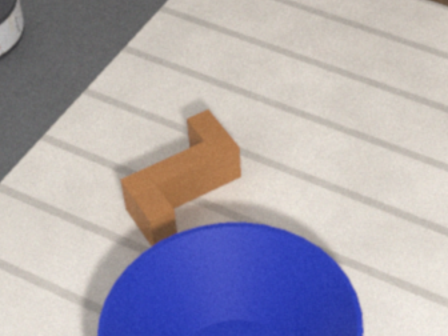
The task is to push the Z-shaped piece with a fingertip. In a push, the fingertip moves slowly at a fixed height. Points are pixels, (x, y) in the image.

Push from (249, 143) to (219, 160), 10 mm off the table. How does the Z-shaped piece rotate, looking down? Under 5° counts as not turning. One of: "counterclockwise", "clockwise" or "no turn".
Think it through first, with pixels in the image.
In the image, it goes mostly left.
The center of mass is at (182, 178). Projected to the push's height, it's at (183, 182).
The push's line passes through the center of mass.
Pushing left, through the center of mass, slides it with almost no turn.
Answer: no turn
